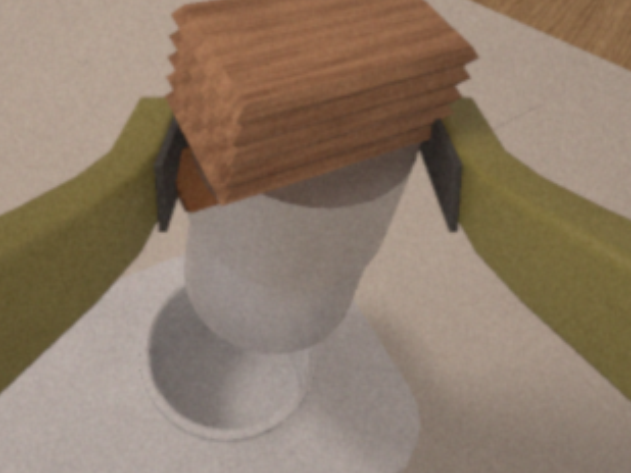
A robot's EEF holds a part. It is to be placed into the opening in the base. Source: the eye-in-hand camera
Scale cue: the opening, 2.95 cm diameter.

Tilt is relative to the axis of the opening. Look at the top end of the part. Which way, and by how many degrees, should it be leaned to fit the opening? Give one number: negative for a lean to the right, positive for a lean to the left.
+4°

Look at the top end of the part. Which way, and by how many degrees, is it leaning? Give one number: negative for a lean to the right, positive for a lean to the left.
-4°

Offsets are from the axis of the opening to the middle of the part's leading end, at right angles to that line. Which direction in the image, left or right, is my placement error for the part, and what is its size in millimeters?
Right, 5.6 mm
